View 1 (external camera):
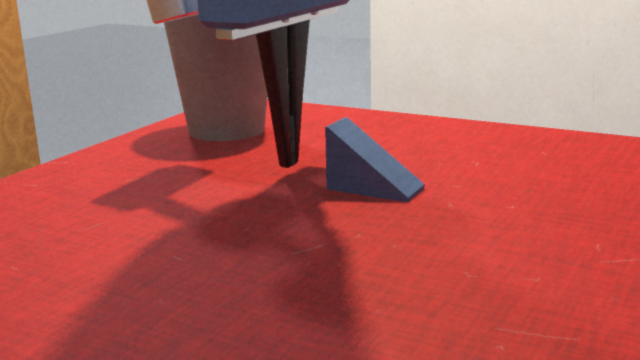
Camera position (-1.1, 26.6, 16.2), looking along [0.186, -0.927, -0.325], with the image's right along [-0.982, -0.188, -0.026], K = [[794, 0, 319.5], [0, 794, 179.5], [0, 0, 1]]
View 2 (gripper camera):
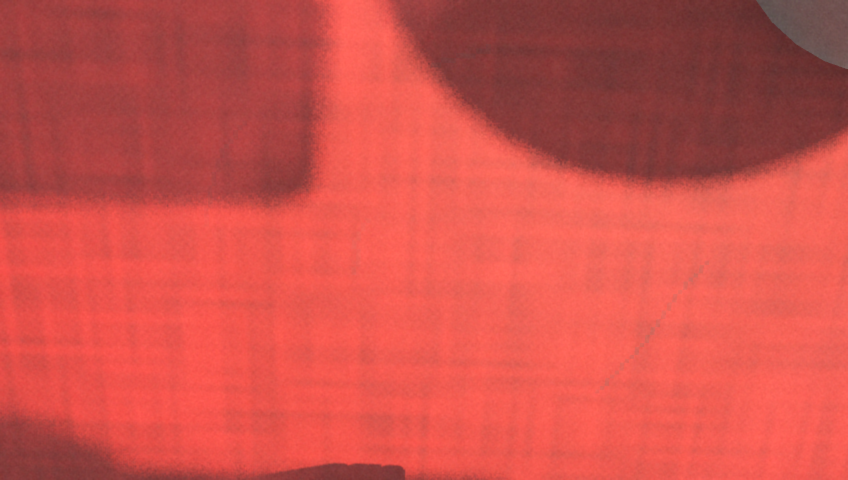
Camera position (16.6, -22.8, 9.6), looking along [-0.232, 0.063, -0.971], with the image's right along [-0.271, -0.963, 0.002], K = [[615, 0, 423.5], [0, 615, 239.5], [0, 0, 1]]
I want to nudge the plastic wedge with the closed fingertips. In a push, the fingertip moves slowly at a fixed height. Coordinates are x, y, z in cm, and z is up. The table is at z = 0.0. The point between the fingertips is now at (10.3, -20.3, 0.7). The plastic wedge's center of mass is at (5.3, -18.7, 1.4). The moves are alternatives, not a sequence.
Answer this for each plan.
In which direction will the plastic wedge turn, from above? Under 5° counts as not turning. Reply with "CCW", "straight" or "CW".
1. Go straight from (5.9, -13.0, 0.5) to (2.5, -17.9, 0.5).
CCW
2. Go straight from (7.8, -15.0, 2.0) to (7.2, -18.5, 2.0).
CW
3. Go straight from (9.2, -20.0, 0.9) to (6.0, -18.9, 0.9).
straight
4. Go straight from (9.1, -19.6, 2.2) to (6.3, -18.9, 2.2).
straight
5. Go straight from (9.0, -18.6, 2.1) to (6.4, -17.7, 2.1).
CCW
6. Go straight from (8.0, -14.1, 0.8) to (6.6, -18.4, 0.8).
CW
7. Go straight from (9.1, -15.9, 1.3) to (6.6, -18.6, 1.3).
CW
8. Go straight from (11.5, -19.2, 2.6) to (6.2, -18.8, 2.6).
straight
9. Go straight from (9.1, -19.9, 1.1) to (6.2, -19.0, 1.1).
straight
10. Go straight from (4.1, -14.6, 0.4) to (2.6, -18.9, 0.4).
CCW
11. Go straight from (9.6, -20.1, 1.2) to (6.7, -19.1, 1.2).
straight
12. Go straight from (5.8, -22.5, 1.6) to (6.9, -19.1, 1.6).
CCW
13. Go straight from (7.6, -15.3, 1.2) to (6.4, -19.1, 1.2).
CW
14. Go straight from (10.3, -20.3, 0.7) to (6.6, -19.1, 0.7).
straight
